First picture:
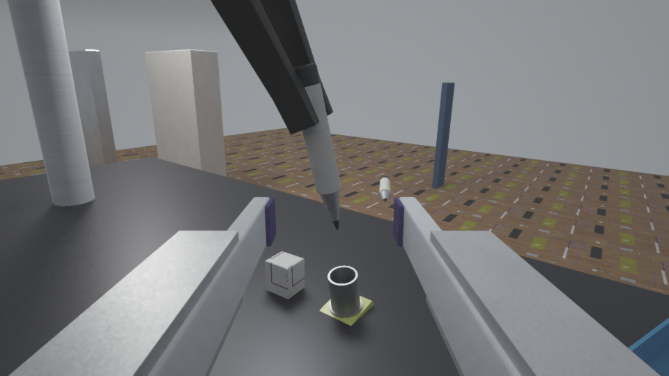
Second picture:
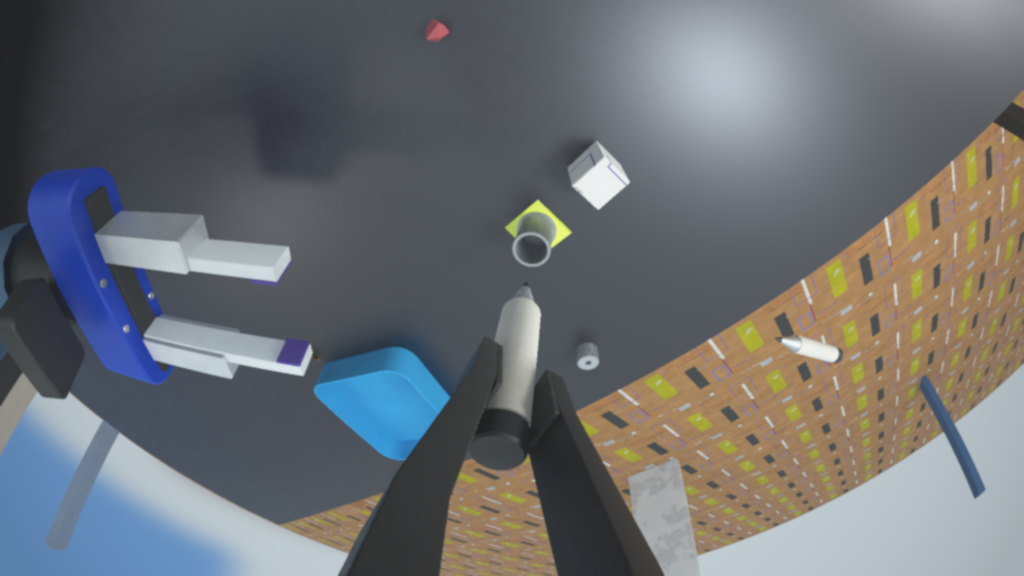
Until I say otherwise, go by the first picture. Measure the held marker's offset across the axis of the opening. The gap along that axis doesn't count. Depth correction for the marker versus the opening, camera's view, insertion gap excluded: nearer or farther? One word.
nearer

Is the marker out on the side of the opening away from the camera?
Yes

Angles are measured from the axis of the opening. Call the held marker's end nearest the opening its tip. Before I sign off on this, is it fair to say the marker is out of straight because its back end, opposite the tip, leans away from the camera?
Yes

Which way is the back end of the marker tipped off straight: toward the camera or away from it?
The back end is tipped away from the camera.

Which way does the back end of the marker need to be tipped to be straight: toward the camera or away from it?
The back end needs to be tipped toward the camera.

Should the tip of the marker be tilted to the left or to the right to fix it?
The tip should be tilted to the left.

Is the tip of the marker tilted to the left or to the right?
The tip is tilted to the right.
